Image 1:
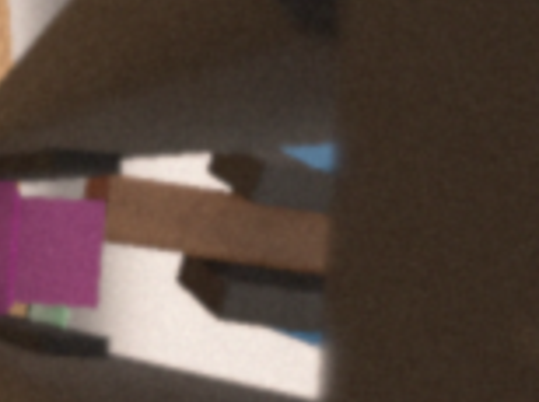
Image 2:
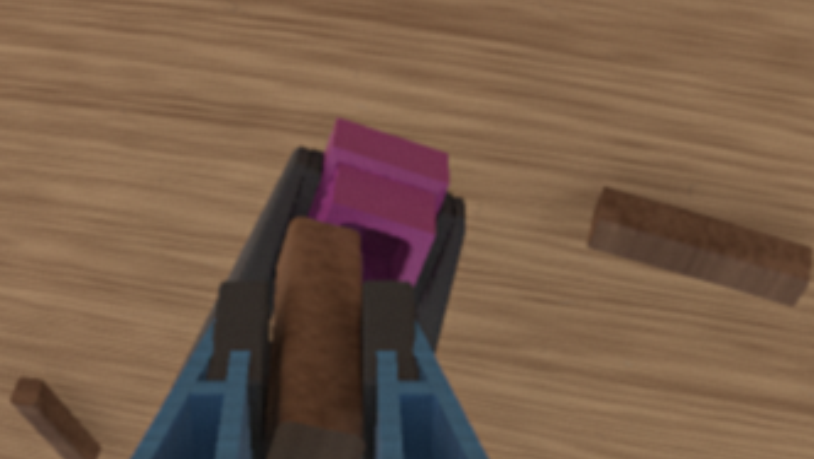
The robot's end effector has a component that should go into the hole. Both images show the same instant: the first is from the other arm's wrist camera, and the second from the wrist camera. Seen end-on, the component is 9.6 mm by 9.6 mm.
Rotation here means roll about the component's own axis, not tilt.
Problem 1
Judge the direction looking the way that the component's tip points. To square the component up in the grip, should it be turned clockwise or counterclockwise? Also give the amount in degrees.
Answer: 15.9 degrees counterclockwise
